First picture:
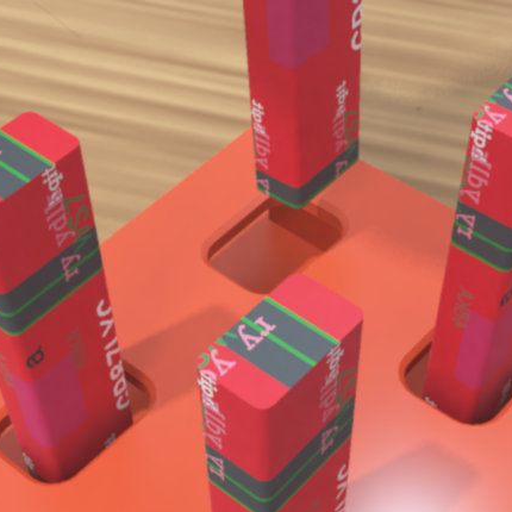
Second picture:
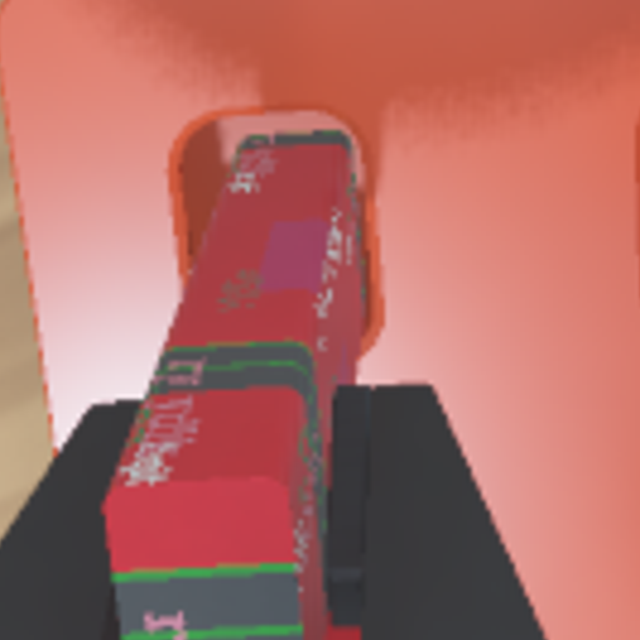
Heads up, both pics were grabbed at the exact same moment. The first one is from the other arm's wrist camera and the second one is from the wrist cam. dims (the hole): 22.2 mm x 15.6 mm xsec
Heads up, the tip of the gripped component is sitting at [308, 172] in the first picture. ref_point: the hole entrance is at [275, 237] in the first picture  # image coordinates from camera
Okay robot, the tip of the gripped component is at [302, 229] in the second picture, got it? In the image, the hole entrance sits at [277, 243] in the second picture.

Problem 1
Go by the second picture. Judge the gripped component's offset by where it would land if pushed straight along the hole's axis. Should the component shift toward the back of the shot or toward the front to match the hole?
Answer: Toward the back
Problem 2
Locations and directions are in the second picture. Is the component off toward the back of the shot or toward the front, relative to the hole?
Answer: Toward the front
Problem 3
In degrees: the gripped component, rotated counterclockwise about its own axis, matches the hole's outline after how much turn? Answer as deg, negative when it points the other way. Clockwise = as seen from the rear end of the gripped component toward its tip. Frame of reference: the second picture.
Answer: 0
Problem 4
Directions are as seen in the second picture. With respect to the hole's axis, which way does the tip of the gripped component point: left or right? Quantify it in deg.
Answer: 3° right
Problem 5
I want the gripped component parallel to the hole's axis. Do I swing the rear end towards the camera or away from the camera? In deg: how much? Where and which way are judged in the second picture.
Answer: 0°
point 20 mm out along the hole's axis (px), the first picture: [275, 141]
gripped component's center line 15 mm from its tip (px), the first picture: [305, 90]
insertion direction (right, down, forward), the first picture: [0.02, 0.58, 0.82]
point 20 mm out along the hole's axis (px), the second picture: [272, 319]
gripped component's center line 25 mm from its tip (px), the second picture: [278, 333]
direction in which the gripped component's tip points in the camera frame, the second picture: [0.00, -0.38, 0.93]
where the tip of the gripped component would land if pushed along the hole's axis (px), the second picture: [303, 187]
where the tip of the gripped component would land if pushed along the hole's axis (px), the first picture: [306, 229]
